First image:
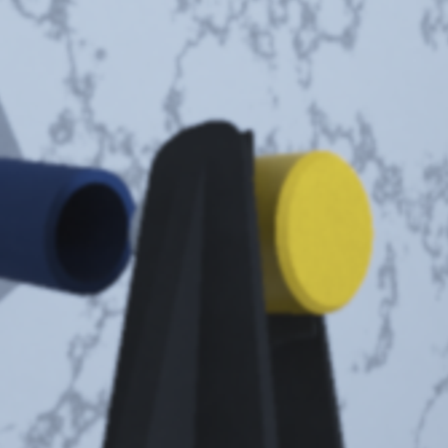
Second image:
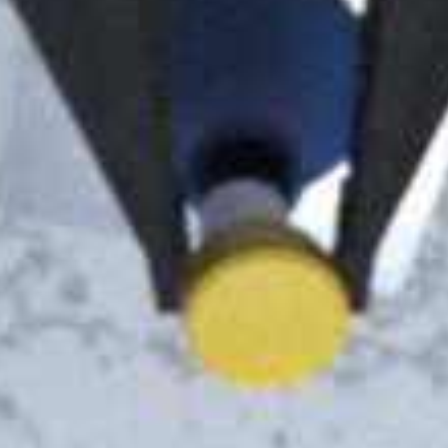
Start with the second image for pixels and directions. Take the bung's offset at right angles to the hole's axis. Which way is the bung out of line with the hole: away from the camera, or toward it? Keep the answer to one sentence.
It is out of line away from the camera.
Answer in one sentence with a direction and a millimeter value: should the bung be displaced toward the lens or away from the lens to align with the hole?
It should be displaced 2 mm toward the lens.
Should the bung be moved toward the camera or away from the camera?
toward the camera
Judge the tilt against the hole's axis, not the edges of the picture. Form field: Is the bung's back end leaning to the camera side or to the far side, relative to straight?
The back end leans 4.1° to the far side.
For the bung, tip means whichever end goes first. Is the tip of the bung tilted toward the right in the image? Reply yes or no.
no
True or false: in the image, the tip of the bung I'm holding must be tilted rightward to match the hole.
True
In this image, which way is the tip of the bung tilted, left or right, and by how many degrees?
Left, 6.9 degrees
